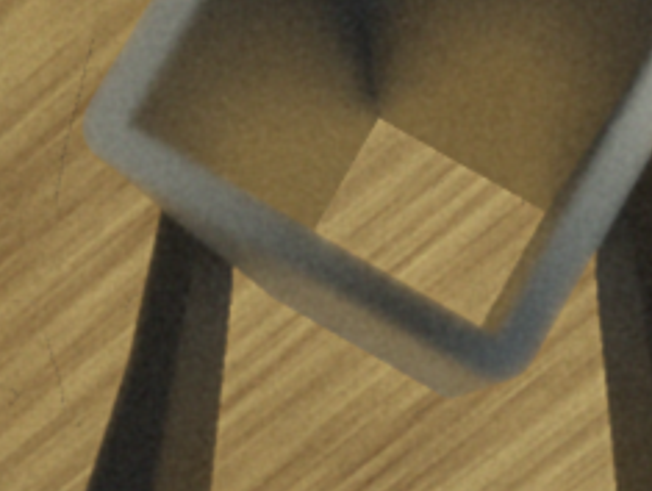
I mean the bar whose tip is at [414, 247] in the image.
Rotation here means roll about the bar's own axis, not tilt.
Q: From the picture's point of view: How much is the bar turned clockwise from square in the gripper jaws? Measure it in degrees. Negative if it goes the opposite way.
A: 29.5
